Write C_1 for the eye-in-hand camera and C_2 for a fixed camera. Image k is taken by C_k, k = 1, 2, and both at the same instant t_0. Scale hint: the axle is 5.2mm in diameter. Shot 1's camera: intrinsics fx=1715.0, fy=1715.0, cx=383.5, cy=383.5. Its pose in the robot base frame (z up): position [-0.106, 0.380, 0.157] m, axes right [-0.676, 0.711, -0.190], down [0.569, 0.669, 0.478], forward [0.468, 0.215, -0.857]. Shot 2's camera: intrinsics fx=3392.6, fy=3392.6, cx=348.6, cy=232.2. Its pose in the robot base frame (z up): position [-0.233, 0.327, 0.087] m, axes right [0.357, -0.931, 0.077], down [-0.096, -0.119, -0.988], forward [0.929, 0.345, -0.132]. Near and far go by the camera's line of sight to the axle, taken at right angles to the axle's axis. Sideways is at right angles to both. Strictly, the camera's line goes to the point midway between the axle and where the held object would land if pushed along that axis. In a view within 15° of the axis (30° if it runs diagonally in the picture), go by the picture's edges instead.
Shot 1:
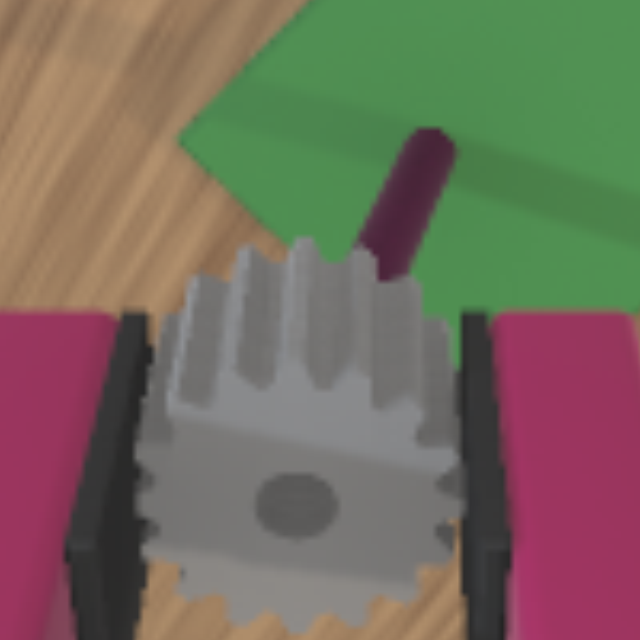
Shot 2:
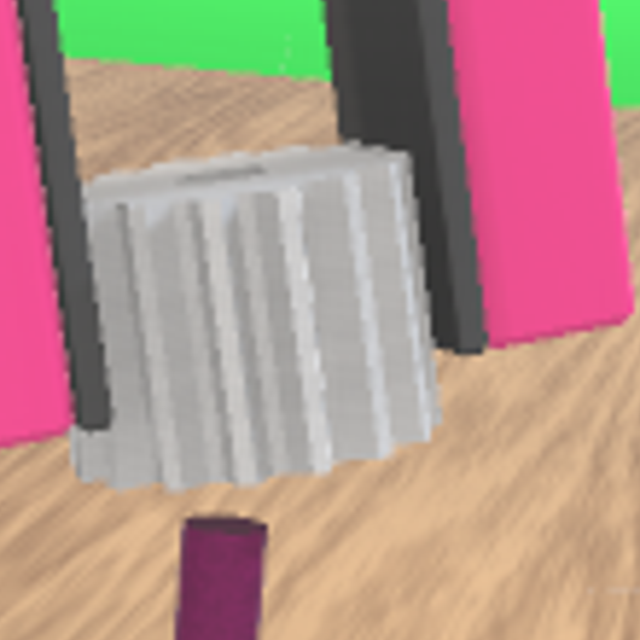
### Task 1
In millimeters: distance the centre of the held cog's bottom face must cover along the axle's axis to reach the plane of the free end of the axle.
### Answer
4 mm
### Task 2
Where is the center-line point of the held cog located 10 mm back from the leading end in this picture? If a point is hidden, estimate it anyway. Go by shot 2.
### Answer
[236, 286]
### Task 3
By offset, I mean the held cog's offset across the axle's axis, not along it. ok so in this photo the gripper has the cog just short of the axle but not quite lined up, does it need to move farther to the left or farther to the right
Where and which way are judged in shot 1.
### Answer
farther to the right
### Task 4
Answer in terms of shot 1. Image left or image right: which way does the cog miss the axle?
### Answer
Image left
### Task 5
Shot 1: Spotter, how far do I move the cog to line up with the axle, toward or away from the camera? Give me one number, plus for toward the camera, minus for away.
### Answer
+3 mm
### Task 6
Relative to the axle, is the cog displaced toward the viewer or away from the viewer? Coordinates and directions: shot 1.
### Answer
Away from the viewer
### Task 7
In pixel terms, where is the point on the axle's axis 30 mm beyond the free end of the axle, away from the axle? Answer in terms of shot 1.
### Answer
[251, 540]
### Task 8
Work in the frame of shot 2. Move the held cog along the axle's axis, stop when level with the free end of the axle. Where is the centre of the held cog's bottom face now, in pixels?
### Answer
[252, 516]
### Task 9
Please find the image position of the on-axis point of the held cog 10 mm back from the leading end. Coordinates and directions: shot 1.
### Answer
[300, 447]
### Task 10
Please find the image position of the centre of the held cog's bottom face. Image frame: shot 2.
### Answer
[257, 445]
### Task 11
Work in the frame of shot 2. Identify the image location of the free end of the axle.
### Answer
[225, 524]
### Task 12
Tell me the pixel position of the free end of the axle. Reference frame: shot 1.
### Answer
[351, 323]
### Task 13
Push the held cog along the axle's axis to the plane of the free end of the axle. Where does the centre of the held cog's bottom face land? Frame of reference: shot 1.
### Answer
[319, 344]
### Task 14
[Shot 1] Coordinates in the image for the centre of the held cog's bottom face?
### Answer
[306, 371]
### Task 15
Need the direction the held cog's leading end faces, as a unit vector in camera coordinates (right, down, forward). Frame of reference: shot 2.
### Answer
[0.13, 0.98, 0.14]
